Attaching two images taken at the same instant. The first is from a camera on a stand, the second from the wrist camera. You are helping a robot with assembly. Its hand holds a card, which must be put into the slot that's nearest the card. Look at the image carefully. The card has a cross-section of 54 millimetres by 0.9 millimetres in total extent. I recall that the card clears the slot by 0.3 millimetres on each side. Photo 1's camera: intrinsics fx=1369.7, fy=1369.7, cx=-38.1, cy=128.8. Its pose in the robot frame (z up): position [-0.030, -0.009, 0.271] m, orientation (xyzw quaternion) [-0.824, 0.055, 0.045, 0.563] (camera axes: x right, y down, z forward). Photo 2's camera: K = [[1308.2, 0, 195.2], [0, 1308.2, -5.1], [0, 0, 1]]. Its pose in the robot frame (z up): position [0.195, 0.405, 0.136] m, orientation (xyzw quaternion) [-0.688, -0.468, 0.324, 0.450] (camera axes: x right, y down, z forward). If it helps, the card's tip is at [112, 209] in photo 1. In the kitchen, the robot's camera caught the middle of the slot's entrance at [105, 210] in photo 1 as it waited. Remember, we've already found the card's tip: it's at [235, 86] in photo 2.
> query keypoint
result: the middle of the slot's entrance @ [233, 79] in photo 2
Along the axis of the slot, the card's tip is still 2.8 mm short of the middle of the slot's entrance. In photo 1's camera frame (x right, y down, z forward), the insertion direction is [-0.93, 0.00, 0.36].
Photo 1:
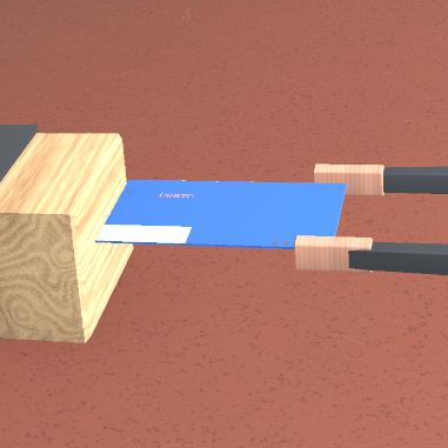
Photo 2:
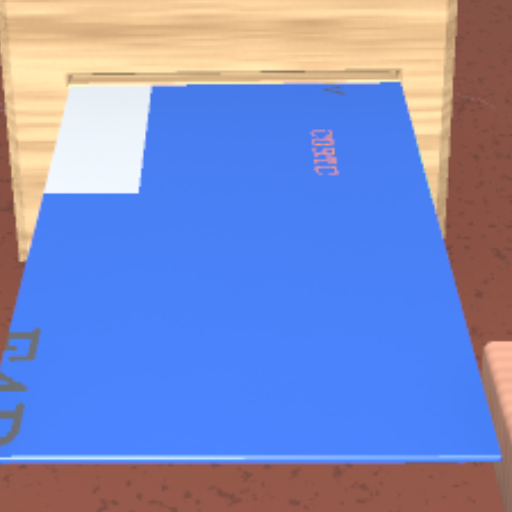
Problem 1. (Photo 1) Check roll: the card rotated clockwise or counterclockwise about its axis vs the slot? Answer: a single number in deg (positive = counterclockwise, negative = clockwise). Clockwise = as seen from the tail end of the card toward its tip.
0
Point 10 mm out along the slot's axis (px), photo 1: [130, 210]
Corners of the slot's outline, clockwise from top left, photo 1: [120, 179], [121, 183], [88, 243], [87, 239]
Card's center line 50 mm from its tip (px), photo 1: [241, 213]
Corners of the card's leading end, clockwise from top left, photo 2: [78, 85], [392, 81], [392, 86], [79, 90]
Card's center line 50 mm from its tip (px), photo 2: [236, 261]
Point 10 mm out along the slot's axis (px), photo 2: [233, 107]
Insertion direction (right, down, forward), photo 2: [0.02, -0.39, 0.92]
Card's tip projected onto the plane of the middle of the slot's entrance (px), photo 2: [234, 78]
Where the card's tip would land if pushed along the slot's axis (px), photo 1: [105, 209]
